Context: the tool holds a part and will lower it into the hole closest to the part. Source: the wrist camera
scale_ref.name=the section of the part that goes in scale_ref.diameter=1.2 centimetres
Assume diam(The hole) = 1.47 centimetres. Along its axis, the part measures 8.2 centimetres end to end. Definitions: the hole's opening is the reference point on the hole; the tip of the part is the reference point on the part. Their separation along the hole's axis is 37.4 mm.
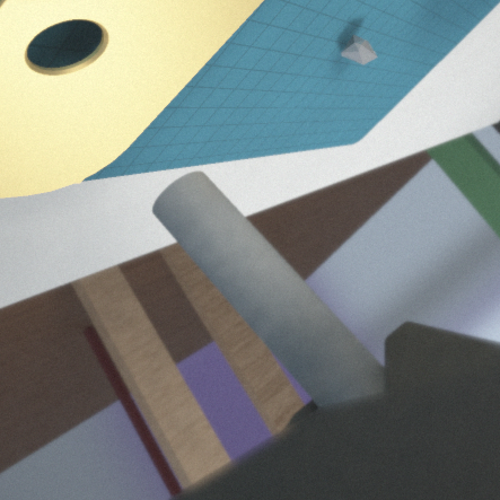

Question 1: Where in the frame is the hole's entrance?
[68, 48]

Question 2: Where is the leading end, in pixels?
[179, 193]

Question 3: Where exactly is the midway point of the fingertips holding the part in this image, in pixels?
[367, 387]

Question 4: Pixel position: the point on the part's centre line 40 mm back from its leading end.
[318, 349]

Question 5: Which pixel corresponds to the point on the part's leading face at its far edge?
[186, 203]

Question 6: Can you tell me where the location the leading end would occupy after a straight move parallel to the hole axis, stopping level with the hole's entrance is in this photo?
[92, 58]

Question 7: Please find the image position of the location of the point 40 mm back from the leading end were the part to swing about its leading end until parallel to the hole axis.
[295, 371]

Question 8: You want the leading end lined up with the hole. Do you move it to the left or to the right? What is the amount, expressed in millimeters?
Left, 2.6 mm

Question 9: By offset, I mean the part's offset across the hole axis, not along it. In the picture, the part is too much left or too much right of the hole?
Too much right

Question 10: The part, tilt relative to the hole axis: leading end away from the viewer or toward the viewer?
Away

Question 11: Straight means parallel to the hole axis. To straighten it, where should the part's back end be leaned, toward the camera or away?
It should be leaned away from the camera.

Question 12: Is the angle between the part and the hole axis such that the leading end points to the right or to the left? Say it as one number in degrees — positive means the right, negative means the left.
-7

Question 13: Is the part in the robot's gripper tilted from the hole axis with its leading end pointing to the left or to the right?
Left

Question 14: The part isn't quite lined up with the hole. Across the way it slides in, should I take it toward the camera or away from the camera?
toward

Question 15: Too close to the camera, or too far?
Too far.
